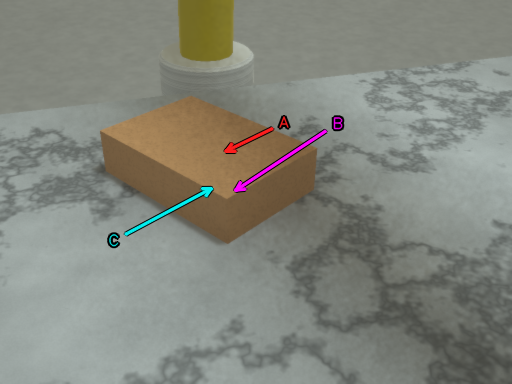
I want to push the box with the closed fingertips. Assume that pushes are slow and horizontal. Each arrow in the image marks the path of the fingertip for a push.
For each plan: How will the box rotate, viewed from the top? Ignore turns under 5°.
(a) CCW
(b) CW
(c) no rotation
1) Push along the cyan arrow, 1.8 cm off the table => a
